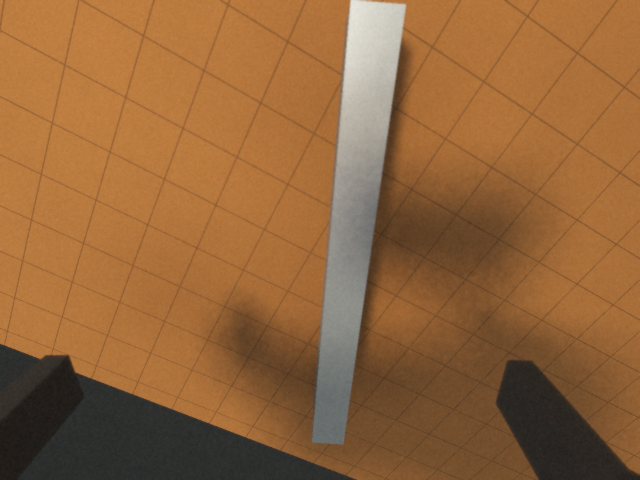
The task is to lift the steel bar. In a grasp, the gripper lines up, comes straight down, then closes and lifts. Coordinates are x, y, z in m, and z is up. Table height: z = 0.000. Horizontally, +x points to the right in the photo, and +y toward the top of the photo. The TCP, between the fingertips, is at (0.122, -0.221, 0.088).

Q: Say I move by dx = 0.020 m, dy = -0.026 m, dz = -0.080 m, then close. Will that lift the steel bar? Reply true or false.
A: true

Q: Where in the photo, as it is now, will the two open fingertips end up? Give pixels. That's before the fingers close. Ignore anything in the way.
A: (240, 295) and (453, 297)
